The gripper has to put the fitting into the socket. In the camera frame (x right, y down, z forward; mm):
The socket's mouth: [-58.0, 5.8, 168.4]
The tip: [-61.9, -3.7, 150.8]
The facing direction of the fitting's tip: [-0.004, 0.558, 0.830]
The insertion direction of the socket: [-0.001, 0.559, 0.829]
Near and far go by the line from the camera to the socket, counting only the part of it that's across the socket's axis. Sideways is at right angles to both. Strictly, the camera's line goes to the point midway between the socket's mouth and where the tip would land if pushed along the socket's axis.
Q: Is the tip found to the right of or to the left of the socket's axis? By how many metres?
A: left, 0.0043 m
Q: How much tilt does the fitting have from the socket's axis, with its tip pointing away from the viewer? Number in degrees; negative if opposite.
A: 0
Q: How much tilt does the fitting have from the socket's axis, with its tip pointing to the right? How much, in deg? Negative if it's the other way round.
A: 0
